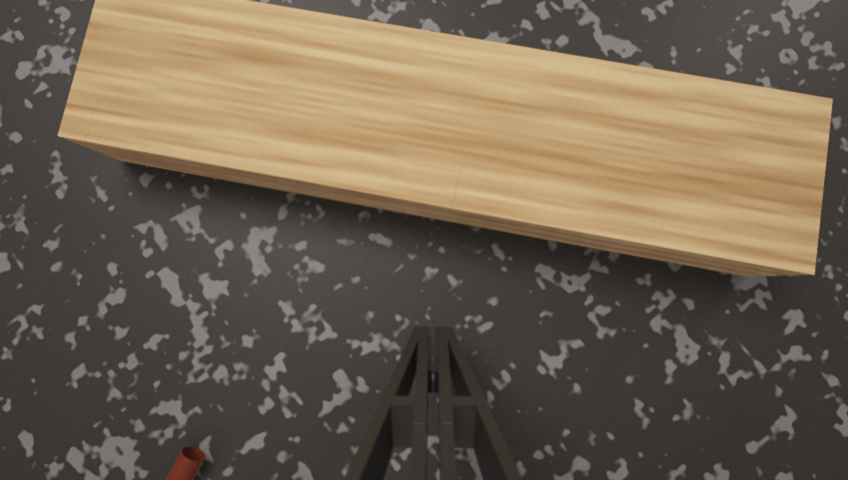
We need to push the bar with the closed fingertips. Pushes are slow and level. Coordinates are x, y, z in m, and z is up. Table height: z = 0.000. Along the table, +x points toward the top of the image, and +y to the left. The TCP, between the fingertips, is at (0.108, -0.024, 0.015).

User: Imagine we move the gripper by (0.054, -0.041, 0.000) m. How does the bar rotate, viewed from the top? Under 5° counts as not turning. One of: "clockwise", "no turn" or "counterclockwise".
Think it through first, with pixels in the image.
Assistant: The push goes from (433, 337) to (590, 126).
In the image, it goes mostly up.
The center of mass is at (438, 133). Projected to the push's height, it's at (439, 128).
The push's line passes right of the center of mass.
Pushing up, right of the center of mass, turns it counterclockwise.
Answer: counterclockwise

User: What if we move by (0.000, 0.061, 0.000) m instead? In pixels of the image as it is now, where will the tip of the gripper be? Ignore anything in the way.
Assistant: (192, 336)

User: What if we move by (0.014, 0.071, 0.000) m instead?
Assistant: (156, 280)

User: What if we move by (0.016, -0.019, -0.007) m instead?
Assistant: (503, 275)
